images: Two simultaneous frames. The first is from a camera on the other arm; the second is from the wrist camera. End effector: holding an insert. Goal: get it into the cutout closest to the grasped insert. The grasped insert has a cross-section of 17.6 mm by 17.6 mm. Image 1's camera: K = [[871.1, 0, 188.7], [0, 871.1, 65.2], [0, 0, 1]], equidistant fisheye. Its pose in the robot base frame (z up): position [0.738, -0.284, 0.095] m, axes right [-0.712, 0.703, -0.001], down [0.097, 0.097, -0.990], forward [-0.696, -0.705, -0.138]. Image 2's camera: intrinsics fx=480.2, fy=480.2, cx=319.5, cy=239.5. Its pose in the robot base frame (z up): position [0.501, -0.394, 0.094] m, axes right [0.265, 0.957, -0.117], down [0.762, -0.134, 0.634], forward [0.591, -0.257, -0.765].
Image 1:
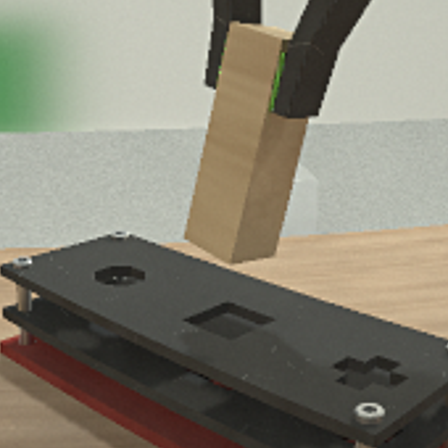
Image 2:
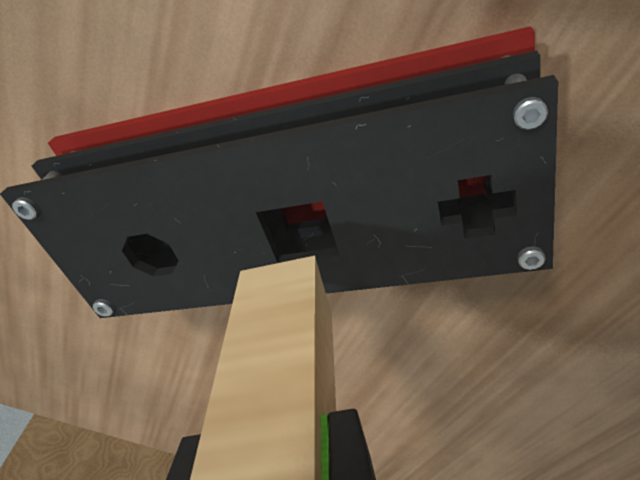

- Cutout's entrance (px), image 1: [229, 319]
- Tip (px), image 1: [229, 247]
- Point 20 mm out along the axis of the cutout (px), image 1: [230, 252]
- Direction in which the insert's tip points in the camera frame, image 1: [-0.20, 0.97, 0.16]
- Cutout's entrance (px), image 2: [298, 234]
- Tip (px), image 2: [287, 293]
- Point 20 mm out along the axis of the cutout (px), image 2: [286, 286]
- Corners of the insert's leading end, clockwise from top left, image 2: [240, 271], [314, 255], [331, 315], [262, 328]
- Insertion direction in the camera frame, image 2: [0.12, -0.63, 0.76]
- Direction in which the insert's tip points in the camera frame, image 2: [-0.01, -0.50, 0.86]
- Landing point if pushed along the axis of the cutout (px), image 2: [300, 236]
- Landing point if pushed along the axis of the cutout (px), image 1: [228, 321]
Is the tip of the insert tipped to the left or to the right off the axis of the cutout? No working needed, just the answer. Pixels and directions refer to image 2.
Left
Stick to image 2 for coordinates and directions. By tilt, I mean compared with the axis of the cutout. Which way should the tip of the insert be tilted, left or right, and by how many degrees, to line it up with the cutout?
Right, 5.0 degrees
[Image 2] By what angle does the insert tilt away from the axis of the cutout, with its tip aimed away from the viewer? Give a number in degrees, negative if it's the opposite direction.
10.8
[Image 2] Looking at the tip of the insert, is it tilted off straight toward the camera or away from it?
Away
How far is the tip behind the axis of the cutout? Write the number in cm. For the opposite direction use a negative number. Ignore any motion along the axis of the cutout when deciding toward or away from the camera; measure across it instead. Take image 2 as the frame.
0.1
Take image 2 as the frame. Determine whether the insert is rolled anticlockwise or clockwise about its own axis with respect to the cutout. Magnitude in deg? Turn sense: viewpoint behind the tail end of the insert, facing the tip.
Clockwise, 1.6°
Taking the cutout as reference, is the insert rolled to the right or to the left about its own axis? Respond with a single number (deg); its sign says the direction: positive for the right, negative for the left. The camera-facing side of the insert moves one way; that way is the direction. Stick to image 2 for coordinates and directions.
1.6
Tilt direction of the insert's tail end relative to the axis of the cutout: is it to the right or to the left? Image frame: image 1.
Right
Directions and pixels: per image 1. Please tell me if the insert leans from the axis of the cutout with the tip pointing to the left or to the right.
Left
